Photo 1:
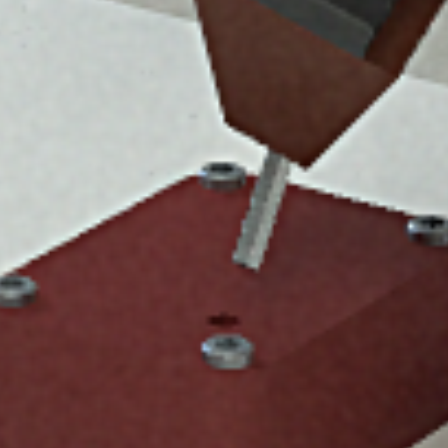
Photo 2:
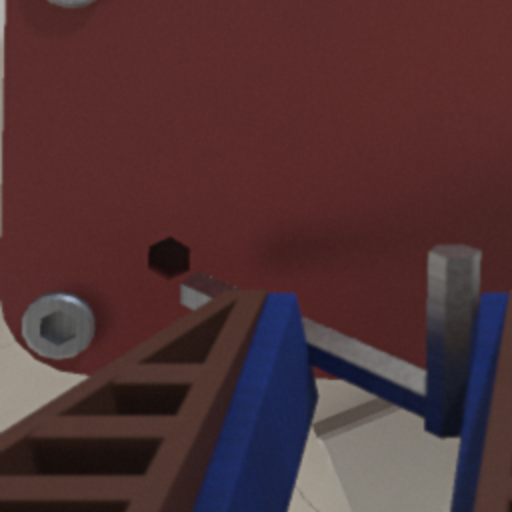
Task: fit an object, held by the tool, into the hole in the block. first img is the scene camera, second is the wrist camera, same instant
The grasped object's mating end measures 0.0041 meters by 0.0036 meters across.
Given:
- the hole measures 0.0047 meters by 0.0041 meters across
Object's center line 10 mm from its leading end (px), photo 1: x=267, y=194
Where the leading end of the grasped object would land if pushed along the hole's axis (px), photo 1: x=243, y=317
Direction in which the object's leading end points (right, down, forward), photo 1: [-0.33, 0.92, -0.21]
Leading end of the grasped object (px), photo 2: x=195, y=289
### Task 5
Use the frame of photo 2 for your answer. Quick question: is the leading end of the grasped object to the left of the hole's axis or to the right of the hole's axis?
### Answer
Right
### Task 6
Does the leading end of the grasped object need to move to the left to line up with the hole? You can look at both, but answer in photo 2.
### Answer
Yes
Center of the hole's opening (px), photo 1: x=224, y=320
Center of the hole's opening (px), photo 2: x=169, y=258
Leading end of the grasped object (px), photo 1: x=244, y=266
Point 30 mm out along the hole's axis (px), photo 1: x=225, y=107
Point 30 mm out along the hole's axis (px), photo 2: x=174, y=331
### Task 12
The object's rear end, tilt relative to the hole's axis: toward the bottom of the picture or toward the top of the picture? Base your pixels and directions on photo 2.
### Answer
Down
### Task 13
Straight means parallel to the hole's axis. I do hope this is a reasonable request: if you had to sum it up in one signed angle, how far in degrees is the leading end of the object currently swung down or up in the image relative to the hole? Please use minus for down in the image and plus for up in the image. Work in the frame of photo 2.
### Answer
+6°
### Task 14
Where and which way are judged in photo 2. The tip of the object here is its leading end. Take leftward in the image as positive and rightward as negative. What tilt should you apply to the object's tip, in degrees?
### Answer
-29°
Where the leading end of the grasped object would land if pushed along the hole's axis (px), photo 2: x=193, y=274
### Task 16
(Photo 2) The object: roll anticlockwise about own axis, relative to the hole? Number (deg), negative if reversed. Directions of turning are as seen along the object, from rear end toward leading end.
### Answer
6
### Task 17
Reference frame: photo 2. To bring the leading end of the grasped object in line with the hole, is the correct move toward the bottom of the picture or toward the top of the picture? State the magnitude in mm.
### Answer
2 mm up
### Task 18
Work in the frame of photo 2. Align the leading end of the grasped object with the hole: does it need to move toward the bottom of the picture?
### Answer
No
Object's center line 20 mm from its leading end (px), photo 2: x=319, y=346
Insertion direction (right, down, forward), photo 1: [0.00, 0.98, 0.19]
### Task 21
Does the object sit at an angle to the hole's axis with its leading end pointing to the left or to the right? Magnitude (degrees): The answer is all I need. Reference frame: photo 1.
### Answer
18° left
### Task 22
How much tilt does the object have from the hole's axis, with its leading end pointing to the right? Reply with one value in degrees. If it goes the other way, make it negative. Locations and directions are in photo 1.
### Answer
-18
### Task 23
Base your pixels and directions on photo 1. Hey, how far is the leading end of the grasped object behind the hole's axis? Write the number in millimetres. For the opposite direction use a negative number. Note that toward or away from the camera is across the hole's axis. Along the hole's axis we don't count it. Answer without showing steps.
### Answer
1
